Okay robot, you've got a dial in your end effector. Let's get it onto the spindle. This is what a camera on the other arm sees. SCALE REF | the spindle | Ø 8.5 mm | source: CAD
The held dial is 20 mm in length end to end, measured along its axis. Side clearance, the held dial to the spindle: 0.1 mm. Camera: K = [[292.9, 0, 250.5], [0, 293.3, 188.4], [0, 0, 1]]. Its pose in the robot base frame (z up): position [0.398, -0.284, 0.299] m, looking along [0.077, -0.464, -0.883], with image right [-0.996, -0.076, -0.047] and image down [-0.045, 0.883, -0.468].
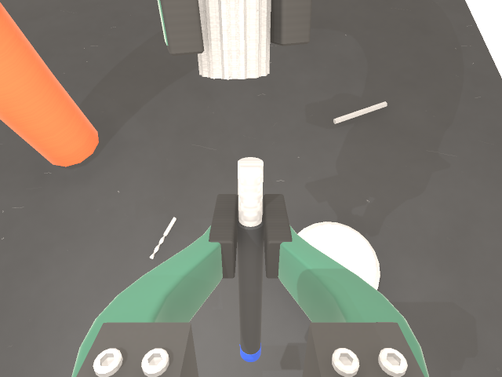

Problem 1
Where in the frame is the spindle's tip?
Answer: (250, 162)
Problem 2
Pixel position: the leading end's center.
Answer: (234, 73)
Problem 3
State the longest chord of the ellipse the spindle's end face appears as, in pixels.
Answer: 26 px
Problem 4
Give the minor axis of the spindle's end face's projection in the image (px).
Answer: 11 px
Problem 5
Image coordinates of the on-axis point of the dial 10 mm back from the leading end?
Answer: (233, 32)
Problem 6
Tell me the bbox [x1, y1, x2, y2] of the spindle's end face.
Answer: [237, 157, 263, 168]
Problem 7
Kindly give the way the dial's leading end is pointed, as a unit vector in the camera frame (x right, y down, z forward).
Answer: [0.01, 0.87, 0.50]
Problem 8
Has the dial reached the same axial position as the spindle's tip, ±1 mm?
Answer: No
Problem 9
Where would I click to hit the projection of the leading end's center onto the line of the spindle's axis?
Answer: (250, 72)
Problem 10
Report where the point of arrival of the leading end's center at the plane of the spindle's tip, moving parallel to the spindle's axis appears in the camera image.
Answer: (236, 163)
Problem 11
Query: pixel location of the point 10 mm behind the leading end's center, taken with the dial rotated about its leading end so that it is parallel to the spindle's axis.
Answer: (233, 32)
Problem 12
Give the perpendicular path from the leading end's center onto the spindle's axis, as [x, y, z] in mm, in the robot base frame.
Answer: [-4.3, -1.3, -0.8]
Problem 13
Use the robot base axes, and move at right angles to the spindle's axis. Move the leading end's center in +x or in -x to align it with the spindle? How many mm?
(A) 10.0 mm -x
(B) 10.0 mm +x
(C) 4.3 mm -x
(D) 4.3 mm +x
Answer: C
